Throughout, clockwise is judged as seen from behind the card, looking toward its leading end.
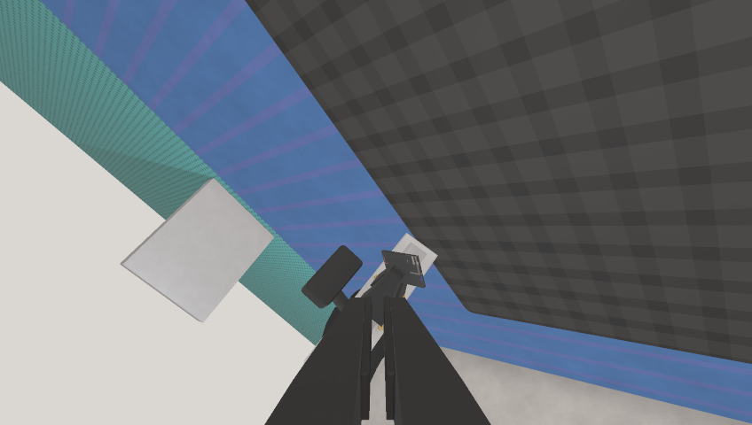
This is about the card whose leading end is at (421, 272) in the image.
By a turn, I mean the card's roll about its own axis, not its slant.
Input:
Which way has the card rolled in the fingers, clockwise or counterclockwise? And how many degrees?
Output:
16° counterclockwise
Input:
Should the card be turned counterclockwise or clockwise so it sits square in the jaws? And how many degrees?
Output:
16° clockwise
